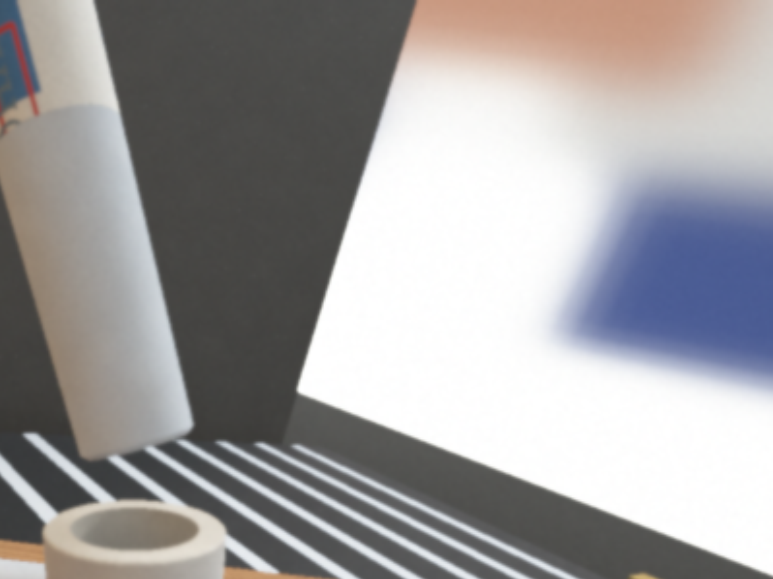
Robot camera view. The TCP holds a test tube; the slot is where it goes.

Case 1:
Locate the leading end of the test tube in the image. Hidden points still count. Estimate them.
(137, 445)
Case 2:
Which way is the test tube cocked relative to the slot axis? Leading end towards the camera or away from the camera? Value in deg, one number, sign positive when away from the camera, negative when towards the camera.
-7.6
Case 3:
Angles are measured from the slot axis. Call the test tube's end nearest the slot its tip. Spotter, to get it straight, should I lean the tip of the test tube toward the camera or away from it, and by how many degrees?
Away from the camera, 7.6°
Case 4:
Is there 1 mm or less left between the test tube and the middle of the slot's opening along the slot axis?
No
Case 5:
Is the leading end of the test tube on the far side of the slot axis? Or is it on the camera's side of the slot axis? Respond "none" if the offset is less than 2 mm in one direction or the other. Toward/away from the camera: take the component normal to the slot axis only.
Far side
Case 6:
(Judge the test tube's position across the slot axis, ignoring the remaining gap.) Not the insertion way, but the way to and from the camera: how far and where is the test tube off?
5.2 mm too far from the camera
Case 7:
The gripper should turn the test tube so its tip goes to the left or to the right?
So the tip goes to the left.
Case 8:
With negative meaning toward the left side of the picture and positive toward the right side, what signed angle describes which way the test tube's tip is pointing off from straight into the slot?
+15.6°
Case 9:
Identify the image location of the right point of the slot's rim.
(199, 527)
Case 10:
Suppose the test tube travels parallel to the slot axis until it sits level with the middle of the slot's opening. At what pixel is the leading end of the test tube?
(137, 518)
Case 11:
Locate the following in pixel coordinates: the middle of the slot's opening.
(134, 527)
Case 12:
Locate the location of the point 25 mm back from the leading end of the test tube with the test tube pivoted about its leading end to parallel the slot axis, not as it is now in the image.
(139, 303)
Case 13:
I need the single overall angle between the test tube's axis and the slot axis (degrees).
17.3
